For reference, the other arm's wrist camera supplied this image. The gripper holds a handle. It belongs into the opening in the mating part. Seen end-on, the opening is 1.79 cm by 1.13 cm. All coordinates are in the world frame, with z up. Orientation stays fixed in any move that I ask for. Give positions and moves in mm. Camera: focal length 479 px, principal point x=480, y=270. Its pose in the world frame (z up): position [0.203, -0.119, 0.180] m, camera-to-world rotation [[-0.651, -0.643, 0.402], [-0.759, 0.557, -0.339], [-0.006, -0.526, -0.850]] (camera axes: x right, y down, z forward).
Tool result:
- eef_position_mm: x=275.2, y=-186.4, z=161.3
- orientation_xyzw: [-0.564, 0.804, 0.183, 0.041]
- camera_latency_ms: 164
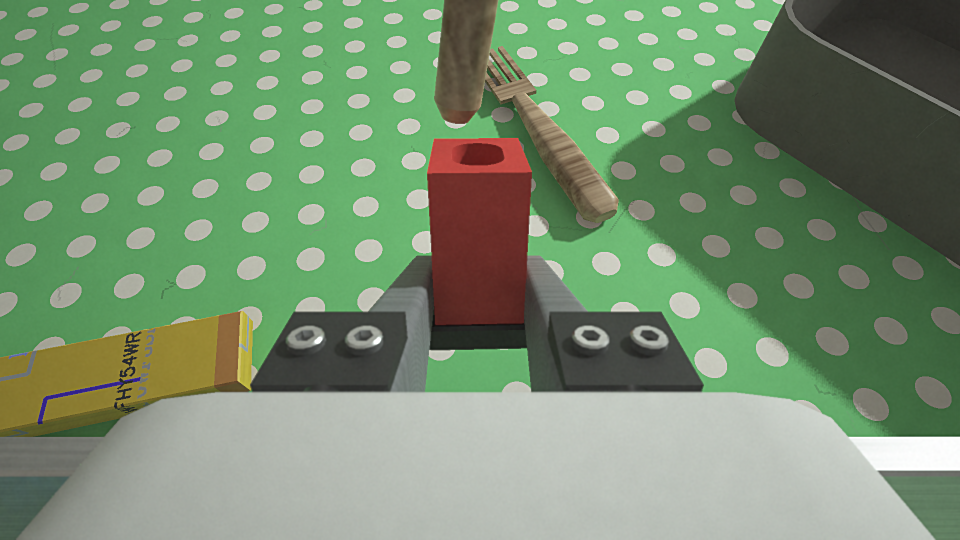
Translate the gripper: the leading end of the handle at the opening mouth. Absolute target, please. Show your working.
Now at x=275.2, y=-186.4, z=161.3
Move by x=-6.2, y=-0.6, z=-6.9
x: 275.2 - 6.2 = 269.0
y: -186.4 - 0.6 = -187.0
z: 161.3 - 6.9 = 154.4
Answer: x=269.0, y=-187.0, z=154.4
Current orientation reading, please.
[-0.564, 0.804, 0.183, 0.041]
